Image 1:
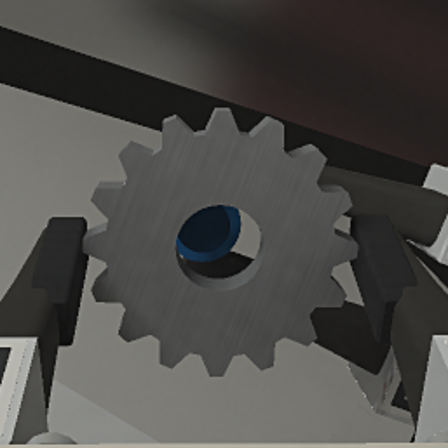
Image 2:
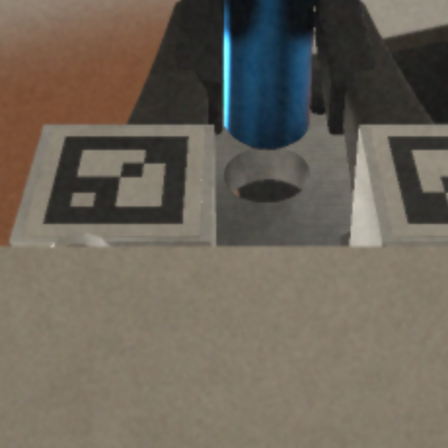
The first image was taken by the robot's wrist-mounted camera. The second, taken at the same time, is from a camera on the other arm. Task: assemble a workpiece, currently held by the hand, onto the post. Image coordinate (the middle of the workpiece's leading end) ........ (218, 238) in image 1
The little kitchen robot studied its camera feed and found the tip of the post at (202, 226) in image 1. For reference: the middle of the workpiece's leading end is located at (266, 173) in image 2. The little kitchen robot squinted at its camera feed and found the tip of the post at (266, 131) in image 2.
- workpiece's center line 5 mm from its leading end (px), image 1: (219, 245)
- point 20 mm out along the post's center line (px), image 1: (205, 248)
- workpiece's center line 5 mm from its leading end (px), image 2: (267, 197)
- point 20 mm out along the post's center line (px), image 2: (264, 225)
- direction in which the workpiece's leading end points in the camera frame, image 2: [-0.05, -0.88, -0.47]
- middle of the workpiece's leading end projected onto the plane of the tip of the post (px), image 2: (267, 141)
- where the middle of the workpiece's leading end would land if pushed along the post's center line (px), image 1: (216, 231)
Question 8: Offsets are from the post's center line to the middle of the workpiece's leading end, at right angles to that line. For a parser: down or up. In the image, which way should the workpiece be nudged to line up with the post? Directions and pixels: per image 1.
up
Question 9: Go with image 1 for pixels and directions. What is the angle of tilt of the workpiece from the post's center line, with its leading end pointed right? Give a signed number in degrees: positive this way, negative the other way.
0
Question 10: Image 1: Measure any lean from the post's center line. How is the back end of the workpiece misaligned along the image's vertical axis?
Tilted down
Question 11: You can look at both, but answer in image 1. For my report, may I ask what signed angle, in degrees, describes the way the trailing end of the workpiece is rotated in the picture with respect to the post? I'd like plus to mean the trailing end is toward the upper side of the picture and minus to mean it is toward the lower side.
-3°
